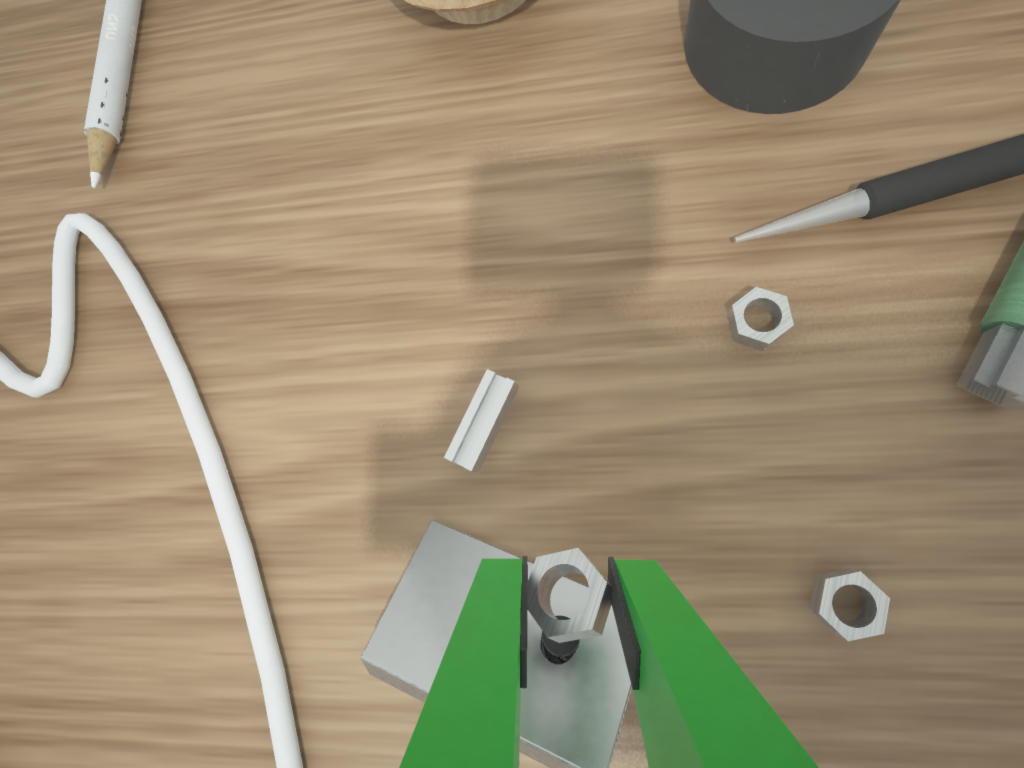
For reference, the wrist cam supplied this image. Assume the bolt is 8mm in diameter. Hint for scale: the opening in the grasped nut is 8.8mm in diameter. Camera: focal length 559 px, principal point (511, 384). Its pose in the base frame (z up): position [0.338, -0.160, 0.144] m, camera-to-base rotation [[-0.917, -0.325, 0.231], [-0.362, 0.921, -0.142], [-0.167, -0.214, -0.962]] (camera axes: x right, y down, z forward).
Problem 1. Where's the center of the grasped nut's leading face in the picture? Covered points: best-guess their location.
(574, 599)

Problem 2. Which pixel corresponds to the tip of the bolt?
(561, 635)

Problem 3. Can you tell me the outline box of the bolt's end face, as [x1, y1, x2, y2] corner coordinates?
[542, 615, 580, 656]

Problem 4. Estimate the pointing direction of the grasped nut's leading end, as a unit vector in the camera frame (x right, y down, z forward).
[0.36, 0.49, 0.79]

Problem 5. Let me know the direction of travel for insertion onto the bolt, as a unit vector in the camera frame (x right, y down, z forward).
[0.03, 0.52, 0.85]

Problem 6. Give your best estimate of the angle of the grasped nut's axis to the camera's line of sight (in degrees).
18.6°

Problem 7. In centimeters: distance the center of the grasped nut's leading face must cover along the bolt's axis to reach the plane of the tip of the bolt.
Unclear when looking along the axis: roughly 1 to 2.3 cm. A look from the side would help.

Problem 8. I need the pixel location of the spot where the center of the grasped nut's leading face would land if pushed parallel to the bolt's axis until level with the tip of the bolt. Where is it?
(567, 619)

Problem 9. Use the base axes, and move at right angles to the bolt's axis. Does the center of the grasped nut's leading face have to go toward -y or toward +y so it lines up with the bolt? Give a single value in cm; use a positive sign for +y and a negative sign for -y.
0.3

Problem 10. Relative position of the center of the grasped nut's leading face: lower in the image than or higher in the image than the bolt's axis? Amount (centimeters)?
higher, 0.3 cm

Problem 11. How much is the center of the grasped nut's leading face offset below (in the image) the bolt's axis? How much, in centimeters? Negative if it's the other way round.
-0.3

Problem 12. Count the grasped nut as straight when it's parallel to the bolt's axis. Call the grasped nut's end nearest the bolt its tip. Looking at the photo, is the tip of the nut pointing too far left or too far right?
It's pointing too far right.

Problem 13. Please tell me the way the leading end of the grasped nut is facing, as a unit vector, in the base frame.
[-0.31, 0.21, -0.93]

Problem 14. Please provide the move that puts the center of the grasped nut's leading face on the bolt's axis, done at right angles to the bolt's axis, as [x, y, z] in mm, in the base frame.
[0.2, 3.1, 1.2]
